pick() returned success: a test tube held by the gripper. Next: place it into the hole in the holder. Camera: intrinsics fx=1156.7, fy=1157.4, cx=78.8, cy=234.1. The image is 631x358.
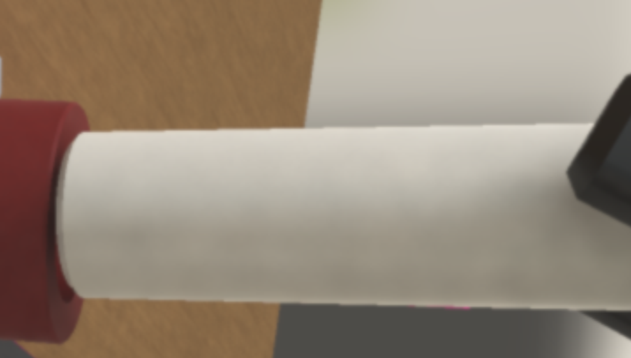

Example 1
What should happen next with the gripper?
Swing the test tube's rear end 3° down in the image and 5° away from the camera, pivoting on its tip. Shift the test tube 1.0 mm down in the image and 7.1 mm away from the camera. Then slide it straight in.
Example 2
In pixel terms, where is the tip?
(77, 215)
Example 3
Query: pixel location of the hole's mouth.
(72, 223)
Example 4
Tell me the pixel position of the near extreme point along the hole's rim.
(56, 222)
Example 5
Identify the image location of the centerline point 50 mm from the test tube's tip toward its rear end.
(543, 216)
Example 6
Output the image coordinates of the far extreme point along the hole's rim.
(87, 224)
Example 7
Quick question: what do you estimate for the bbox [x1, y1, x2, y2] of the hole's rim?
[55, 143, 88, 303]
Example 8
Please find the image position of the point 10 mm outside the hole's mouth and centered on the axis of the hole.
(154, 228)
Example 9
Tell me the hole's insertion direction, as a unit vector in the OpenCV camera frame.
[-0.98, -0.06, 0.19]
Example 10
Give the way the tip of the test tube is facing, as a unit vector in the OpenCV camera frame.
[-0.96, -0.01, 0.27]
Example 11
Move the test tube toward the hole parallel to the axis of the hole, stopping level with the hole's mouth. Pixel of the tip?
(61, 214)
